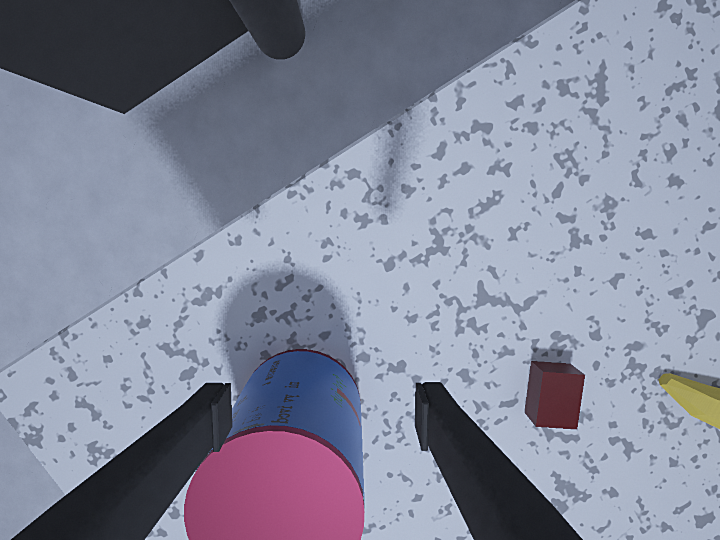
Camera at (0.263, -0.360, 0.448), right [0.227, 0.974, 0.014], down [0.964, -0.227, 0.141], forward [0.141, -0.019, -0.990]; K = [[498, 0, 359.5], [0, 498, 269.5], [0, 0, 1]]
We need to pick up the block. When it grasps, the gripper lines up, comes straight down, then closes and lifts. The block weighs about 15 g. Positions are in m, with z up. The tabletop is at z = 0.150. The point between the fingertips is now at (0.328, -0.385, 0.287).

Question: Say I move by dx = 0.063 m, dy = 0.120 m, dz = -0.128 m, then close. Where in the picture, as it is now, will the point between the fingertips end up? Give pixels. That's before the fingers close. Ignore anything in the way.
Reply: (552, 371)

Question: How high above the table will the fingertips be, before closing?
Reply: 0.009 m

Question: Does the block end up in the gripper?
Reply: Yes.

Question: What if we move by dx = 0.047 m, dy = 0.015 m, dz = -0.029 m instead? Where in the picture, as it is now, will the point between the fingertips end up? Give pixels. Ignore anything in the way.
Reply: (391, 473)

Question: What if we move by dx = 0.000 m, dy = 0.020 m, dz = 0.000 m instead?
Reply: (380, 391)

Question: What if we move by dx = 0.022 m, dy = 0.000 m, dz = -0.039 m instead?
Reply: (341, 415)

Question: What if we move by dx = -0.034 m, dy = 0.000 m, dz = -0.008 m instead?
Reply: (301, 303)
